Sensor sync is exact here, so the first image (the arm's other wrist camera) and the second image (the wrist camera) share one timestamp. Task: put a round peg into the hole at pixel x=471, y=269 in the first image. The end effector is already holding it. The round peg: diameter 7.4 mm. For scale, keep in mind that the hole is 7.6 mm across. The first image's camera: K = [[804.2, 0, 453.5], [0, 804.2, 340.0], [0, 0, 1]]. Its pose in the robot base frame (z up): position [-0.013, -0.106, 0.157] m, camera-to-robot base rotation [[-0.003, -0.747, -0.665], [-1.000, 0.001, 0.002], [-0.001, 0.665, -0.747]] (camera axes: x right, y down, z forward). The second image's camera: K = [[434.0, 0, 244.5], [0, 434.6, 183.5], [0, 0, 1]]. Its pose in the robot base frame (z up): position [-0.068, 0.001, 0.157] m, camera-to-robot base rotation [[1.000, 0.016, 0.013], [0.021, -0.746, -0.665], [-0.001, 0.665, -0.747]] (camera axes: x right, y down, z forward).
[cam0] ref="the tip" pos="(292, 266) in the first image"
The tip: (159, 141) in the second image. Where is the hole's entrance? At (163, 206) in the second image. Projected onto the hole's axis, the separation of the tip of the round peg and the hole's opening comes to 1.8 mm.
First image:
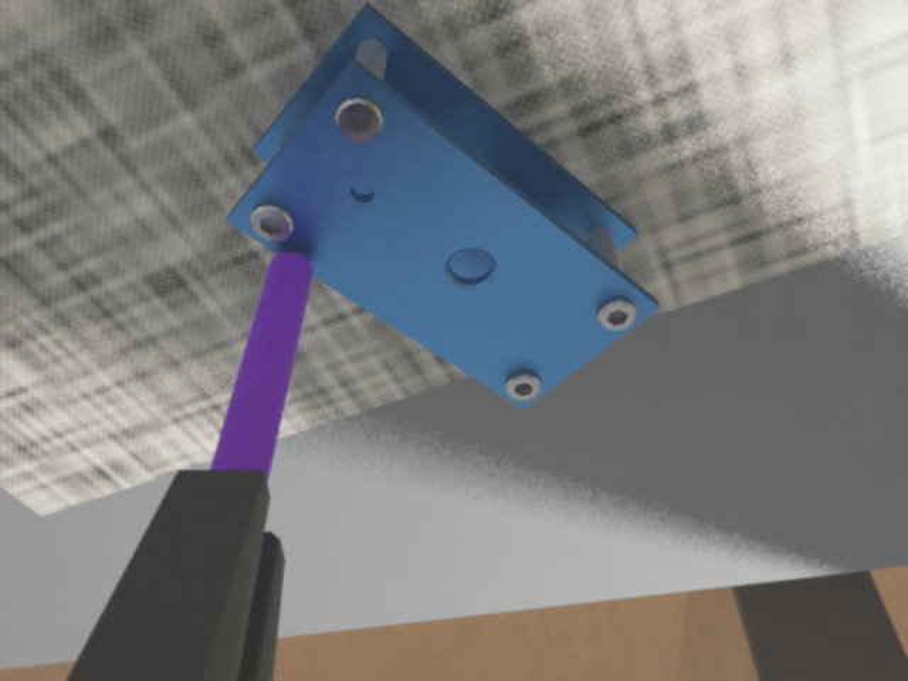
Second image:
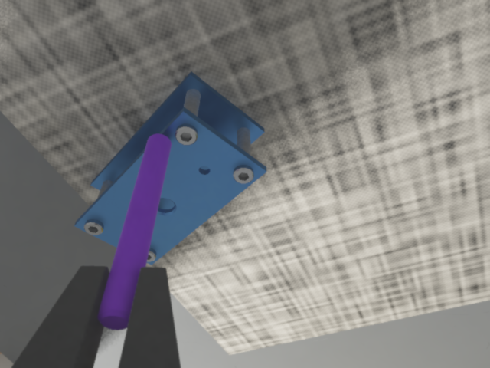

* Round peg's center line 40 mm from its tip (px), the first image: (245, 449)
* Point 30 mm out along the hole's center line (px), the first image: (474, 395)
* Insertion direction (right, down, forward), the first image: [0.00, -0.67, 0.75]
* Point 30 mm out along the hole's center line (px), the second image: (150, 276)
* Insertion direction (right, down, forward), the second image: [0.00, -0.67, 0.75]
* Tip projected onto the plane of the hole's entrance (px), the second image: (160, 138)
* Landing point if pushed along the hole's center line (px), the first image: (293, 260)
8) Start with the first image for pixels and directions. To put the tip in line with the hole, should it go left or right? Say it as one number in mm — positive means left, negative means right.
-29.9
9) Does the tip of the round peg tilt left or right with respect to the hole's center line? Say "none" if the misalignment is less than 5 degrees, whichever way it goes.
none
